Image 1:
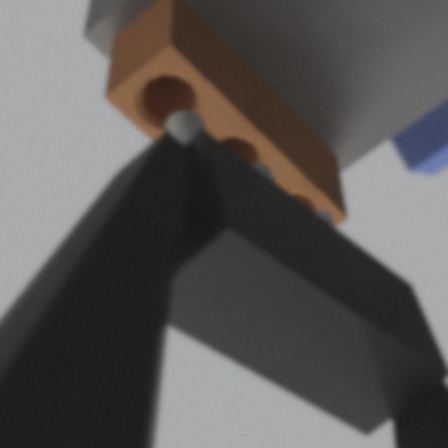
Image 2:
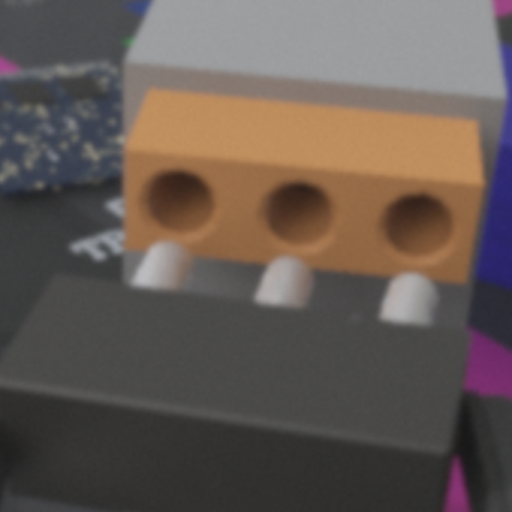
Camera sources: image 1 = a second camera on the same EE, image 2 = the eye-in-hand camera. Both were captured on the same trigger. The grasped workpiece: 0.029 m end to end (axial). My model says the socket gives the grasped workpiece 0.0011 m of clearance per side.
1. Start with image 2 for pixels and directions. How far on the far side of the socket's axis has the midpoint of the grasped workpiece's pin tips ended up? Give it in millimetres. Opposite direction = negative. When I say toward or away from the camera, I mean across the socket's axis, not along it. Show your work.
Image 2: leading end at x=290, y=277, socket at x=298, y=217
Image 1: leading end at x=254, y=178, socket at x=233, y=162
Let g be the gap along the axis, d the offset away from image 2's camera, and s the offset to the right in image 2
s ≈ 0.0 mm
In image 2 it looks 5.8 mm out along the axis: 0.46 g + 0.89 d = 5.8
In image 1 it looks 2.1 mm out along the axis: 0.57 g - 0.49 d - 0.66 s = 2.1
Solving: g = 6.4 mm, d = 3.2 mm
=> +3.2
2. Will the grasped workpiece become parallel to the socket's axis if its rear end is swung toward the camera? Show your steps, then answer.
Leading end at x=290, y=277
20 mm back along its center line: x=240, y=407
If it were straight, that would be at x=273, y=395
The difference has a component of 18.2 px away from the camera
At about 9.53 px/mm, that's 18.2 / 9.53 = 1.9 mm
Its rear end leans asin(1.9 / 20) = 5° that way, so its leading end points toward the camera
=> yes
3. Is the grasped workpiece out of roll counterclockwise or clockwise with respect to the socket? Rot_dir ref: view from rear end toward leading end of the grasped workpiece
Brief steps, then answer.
Across its leading end, its midline runs from x=150, y=259 to x=435, y=297
Matched to the socket, that would run from x=150, y=252 to x=434, y=303
So it's rolled about 3° counterclockwise
=> counterclockwise
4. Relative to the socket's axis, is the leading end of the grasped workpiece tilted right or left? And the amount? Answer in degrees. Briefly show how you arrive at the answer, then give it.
Leading end at x=290, y=277
20 mm back along its center line: x=240, y=407
If it were straight, that would be at x=273, y=395
The difference has a component of 31.1 px left
At about 11.73 px/mm, that's 31.1 / 11.73 = 2.7 mm
Its rear end leans asin(2.7 / 20) = 8° that way, so its leading end points right
=> right, 8°
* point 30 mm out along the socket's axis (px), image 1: x=239, y=320
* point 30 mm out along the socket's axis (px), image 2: x=273, y=388
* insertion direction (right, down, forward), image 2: [0.08, -0.58, 0.81]
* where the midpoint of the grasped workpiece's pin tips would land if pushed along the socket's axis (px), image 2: x=295, y=245
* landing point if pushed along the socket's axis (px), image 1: x=252, y=149
